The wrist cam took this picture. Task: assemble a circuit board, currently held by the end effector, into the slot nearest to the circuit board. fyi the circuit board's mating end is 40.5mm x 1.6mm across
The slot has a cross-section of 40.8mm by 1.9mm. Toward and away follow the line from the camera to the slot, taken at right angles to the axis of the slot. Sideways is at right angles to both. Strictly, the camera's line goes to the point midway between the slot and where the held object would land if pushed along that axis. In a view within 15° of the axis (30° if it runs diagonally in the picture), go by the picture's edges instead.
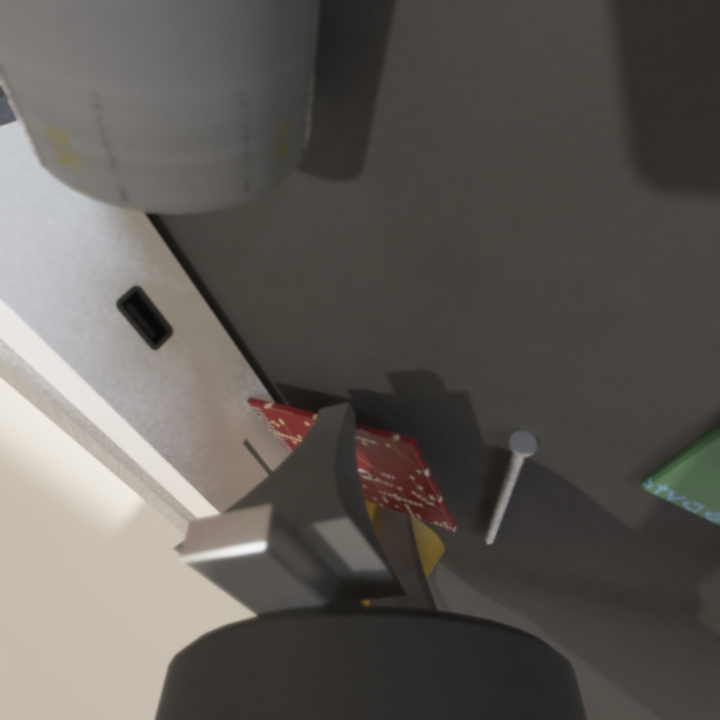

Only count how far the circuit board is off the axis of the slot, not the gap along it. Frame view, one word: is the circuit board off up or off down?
up
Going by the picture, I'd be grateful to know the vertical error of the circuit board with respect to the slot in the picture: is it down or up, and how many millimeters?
Up, 10.9 mm
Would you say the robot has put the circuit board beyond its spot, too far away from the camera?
No
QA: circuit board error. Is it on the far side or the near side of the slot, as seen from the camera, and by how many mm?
Near side, 7.2 mm
